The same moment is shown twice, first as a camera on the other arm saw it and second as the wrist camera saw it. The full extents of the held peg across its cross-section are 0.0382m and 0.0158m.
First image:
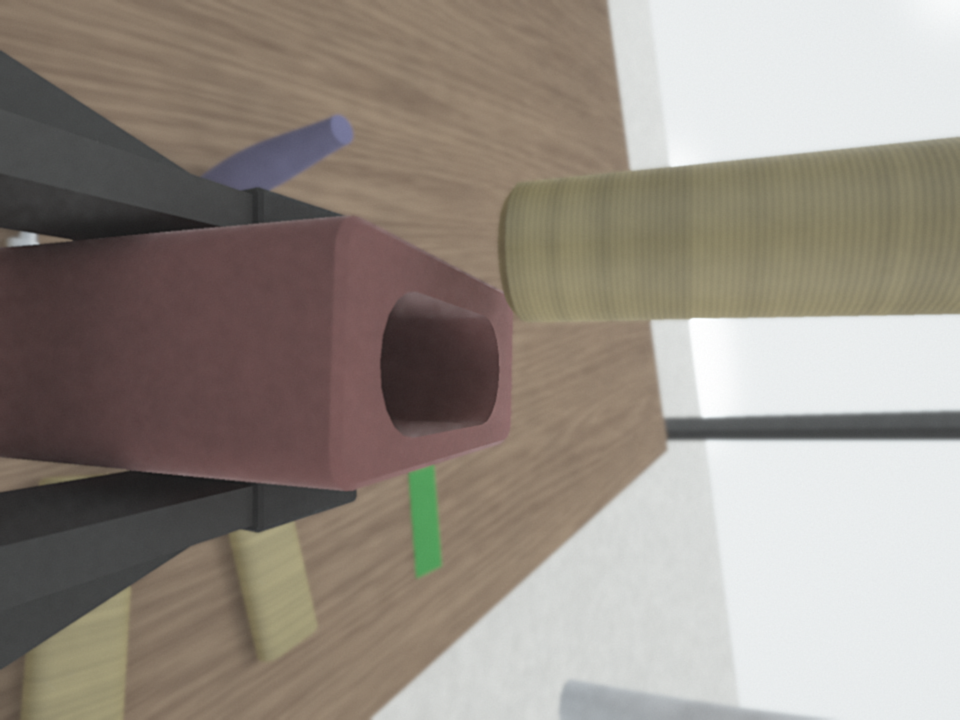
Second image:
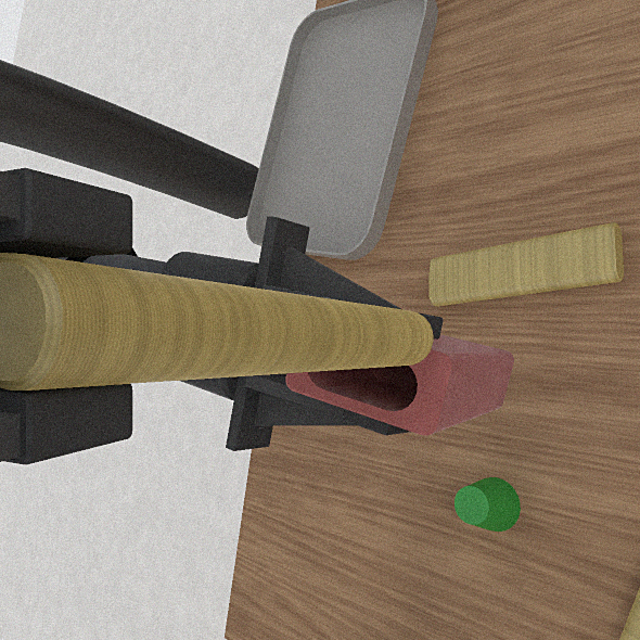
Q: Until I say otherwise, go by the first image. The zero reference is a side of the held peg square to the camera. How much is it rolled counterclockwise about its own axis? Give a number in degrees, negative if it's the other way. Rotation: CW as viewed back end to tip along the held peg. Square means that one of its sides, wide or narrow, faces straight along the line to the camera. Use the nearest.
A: -5

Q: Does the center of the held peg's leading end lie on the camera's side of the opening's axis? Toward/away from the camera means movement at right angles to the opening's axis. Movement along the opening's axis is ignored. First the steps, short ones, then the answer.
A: The first image: tip at (539, 260), opening at (454, 367)
The second image: tip at (371, 333), opening at (359, 375)
Let g be the gap along the axis, d the offset away from the first image's camera, and s the offset downward in the first image
s ≈ -13.8 mm
In the first image it looks 11.1 mm out along the axis: 0.93 g + 0.38 d + 0.04 s = 11.1
In the second image it looks -4.9 mm out along the axis: 0.41 g - 0.89 d + 0.22 s = -4.9
Solving: g = 9.8 mm, d = 6.6 mm
Final answer: no

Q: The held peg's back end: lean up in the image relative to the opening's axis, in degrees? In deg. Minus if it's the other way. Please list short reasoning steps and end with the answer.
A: Tip at (539, 260)
30 mm back along its center line: (792, 246)
If it were straight, that would be at (792, 247)
The difference has a component of 0.5 px up in the image
At about 8.76 px/mm, that's 0.5 / 8.76 = 0.1 mm
Its back end leans asin(0.1 / 30) = 0° that way
Final answer: 0

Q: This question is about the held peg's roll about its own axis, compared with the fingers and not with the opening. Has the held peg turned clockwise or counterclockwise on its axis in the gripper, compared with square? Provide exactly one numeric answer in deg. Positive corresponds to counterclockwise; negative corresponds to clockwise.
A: -5

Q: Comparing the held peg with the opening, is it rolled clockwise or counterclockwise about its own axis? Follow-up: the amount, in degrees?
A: 8° counterclockwise

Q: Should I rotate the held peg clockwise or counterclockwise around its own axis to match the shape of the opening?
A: clockwise

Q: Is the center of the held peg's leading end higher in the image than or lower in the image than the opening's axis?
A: higher

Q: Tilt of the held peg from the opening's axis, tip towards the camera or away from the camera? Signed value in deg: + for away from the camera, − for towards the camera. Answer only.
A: 0

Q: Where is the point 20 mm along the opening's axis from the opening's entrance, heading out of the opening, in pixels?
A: (610, 369)

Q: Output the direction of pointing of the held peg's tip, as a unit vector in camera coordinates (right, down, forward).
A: [-0.94, 0.00, 0.34]

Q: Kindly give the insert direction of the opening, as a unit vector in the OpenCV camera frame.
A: [-0.94, -0.01, 0.34]

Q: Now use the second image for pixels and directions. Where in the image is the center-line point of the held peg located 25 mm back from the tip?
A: (334, 332)

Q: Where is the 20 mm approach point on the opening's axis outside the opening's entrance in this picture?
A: (331, 377)

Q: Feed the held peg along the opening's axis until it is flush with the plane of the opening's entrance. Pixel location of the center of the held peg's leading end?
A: (384, 334)

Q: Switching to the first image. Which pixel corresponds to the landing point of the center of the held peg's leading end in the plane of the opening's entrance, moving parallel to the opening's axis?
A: (469, 264)

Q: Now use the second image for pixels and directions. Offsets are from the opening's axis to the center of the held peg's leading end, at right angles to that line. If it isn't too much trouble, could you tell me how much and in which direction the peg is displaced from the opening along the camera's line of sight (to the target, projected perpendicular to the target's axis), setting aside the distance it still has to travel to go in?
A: 8.8 mm toward the camera
